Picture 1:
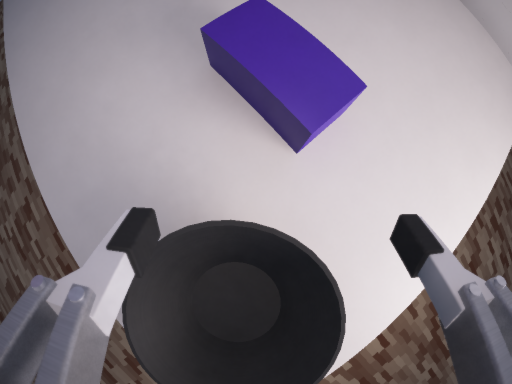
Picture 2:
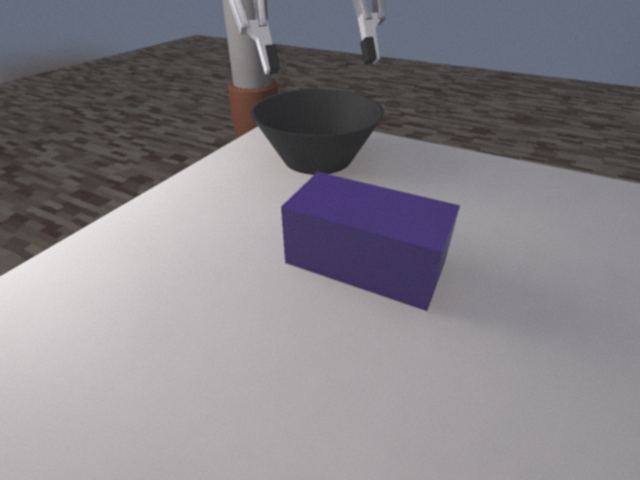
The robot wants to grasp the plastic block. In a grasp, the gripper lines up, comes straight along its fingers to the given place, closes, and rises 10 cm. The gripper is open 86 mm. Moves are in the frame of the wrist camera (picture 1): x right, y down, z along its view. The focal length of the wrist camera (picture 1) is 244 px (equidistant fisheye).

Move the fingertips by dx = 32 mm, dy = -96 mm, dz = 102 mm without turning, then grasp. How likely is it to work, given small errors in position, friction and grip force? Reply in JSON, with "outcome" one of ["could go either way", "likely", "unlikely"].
{"outcome": "unlikely"}

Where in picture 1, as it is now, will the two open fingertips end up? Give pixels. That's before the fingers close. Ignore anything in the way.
(252, 85) and (354, 94)

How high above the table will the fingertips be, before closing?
40 mm

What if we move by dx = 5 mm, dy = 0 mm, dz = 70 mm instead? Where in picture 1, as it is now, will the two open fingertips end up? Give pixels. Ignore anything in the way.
(209, 209) and (343, 212)

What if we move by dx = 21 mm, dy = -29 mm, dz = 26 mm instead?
(225, 150) and (400, 160)
